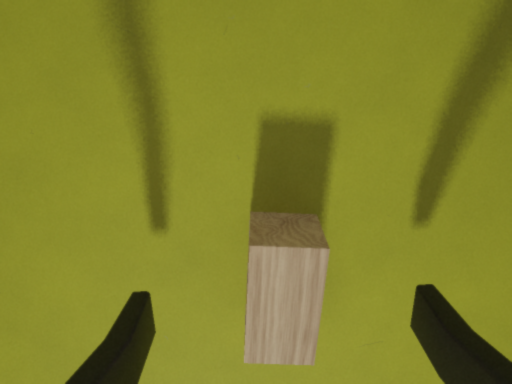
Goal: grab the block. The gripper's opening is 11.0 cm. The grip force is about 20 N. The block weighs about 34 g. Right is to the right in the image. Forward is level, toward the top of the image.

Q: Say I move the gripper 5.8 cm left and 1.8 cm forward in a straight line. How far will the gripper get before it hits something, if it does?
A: About 4.1 cm
